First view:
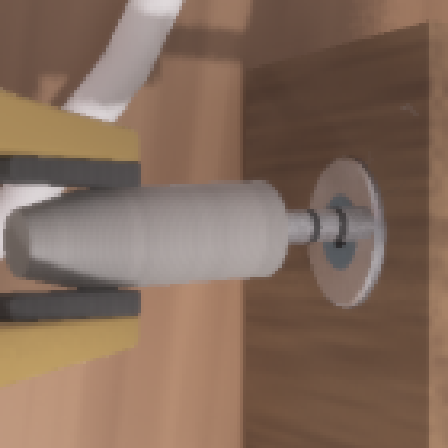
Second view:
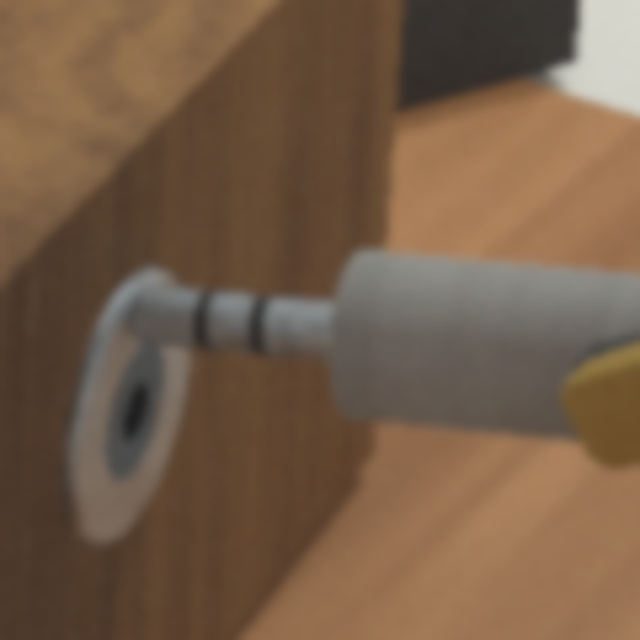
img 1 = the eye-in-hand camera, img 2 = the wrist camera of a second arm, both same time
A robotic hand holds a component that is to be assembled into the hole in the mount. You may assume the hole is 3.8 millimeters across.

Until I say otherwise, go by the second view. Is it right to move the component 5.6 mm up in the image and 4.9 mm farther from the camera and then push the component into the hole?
No. That move goes the wrong way. Tilt the component's rear end 8.5 degrees down in the image, pivoting on its tip. Move the component 5.6 mm down in the image and 4.9 mm farther from the camera. Then slide it straight in.
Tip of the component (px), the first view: (369, 222)
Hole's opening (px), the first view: (339, 232)
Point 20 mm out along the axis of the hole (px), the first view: (176, 231)
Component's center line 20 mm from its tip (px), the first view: (212, 231)
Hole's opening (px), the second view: (135, 411)
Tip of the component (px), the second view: (137, 314)
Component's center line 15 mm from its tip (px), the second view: (374, 336)
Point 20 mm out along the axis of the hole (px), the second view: (443, 493)
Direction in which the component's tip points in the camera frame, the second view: [-0.93, -0.06, 0.37]
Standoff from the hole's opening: 0.3 mm
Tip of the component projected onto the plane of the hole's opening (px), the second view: (131, 312)
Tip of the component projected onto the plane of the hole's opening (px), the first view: (371, 222)
